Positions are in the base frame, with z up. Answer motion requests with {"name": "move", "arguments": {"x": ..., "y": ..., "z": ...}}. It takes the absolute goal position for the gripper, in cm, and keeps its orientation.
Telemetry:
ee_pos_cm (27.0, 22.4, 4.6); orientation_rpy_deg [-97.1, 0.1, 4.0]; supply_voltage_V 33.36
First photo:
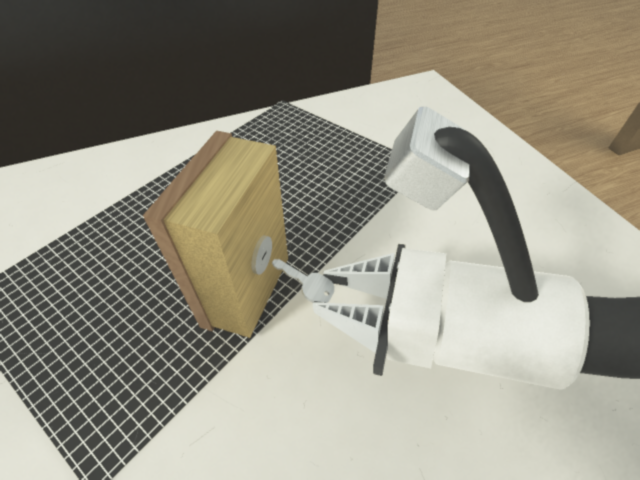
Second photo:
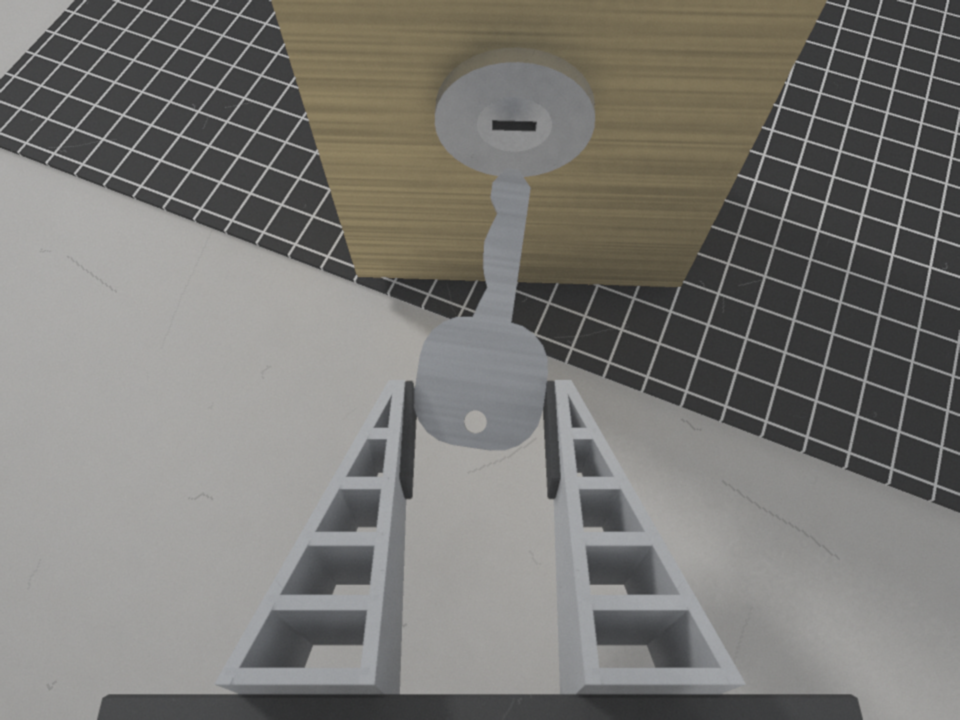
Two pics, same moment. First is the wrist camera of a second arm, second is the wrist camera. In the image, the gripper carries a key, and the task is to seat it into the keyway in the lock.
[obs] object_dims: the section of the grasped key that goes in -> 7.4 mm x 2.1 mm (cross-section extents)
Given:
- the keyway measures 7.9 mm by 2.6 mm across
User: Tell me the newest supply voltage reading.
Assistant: 33.36 V
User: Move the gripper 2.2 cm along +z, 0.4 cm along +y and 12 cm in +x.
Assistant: {"name": "move", "arguments": {"x": 39.0, "y": 22.8, "z": 6.8}}
